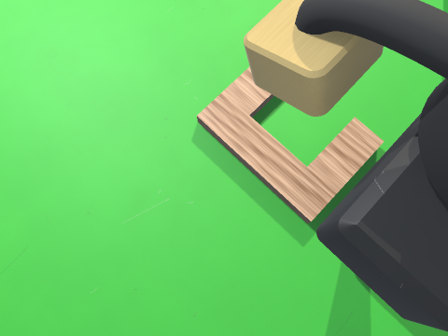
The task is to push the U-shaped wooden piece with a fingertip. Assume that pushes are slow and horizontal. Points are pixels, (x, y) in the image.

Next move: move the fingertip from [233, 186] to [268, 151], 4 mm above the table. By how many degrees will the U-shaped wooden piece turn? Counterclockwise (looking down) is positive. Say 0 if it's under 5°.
0
